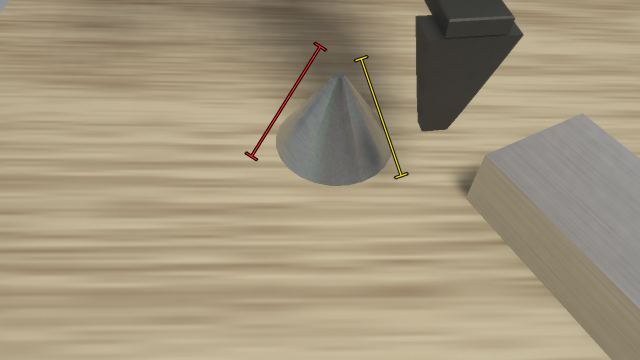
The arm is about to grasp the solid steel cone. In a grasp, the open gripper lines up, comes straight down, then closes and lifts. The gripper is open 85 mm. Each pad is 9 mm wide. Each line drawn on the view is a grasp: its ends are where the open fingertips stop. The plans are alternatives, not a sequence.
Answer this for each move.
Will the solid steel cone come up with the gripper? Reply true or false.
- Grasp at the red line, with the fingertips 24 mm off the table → false
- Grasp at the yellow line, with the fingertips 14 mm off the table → false
